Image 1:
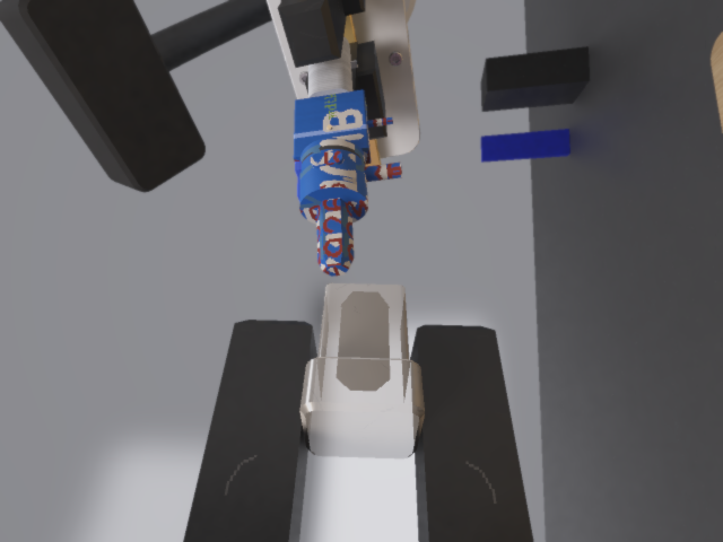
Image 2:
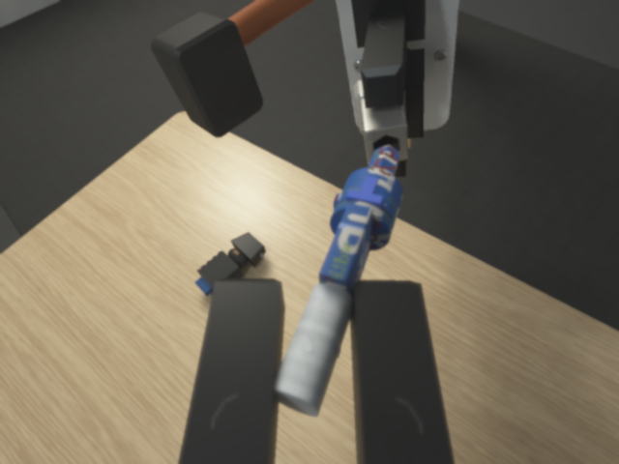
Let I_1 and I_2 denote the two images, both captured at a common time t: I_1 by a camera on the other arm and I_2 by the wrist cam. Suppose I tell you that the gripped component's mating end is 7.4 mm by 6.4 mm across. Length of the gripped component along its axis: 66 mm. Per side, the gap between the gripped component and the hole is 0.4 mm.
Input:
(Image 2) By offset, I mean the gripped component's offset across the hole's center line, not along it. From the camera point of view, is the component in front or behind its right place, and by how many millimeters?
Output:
In front, 5.8 mm
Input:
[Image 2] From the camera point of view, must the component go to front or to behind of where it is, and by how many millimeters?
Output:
To behind, 5.8 mm
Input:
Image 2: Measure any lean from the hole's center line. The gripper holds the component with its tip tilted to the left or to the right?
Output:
The tip is tilted to the right.
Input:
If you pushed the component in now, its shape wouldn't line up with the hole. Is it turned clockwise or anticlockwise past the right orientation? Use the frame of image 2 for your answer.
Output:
It's turned clockwise past it.
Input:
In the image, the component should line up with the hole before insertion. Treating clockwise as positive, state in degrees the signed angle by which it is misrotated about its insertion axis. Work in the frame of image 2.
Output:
+9°
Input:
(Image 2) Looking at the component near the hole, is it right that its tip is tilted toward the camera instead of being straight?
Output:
No
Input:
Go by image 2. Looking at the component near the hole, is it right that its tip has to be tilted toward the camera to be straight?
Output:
Yes
